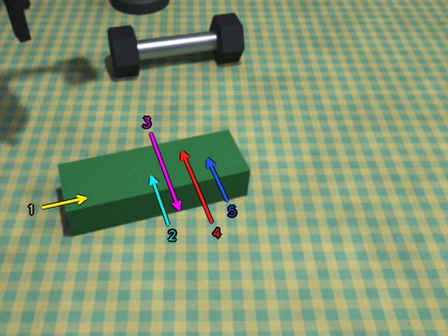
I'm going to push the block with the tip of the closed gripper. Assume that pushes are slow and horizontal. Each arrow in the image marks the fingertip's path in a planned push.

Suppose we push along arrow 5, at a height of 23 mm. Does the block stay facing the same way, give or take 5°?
No.
